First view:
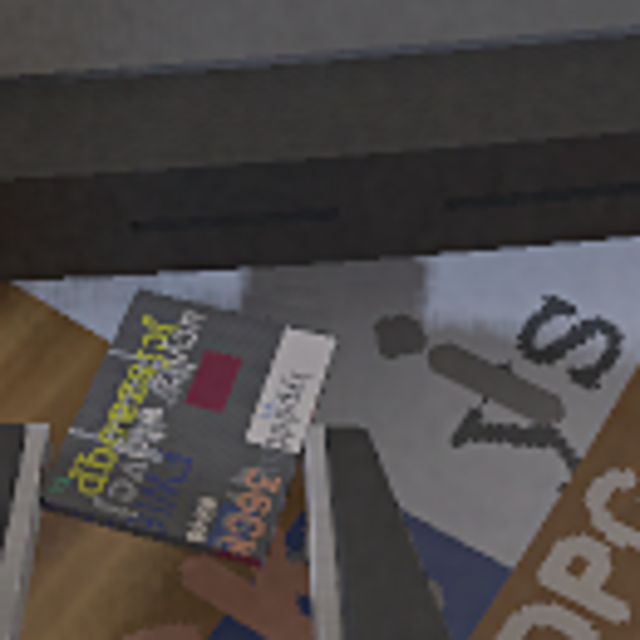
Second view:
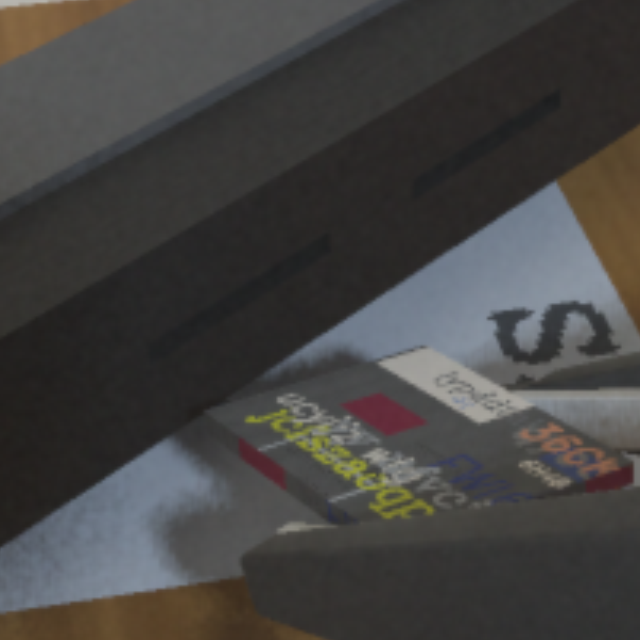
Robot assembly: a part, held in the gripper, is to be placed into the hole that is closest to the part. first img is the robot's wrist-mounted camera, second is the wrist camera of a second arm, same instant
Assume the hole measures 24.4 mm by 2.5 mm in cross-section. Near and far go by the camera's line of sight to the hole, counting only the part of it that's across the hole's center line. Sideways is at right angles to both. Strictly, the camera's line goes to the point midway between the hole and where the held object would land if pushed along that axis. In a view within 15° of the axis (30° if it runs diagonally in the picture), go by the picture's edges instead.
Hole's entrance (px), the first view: [234, 221]
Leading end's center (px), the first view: [236, 316]
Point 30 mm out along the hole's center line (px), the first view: [234, 453]
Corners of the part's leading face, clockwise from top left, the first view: [138, 287], [338, 333], [336, 345], [138, 299]
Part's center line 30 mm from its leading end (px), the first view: [154, 519]
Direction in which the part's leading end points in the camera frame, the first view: [0.30, -0.54, 0.79]
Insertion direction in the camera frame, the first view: [0.02, -0.73, 0.69]
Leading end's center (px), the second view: [316, 386]
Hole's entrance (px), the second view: [242, 296]
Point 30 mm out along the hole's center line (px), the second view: [488, 433]
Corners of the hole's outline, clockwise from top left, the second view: [148, 344], [329, 231], [330, 252], [149, 366]
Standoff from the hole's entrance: 9.8 mm
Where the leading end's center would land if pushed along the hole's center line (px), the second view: [241, 343]
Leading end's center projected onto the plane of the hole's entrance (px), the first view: [236, 246]
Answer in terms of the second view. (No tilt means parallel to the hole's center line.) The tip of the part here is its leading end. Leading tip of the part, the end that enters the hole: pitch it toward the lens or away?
Toward the lens
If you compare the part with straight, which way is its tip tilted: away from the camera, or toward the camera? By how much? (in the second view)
Away from the camera, 20 degrees
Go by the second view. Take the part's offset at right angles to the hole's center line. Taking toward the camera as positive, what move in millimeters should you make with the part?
3.6 mm
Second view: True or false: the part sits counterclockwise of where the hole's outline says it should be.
False.
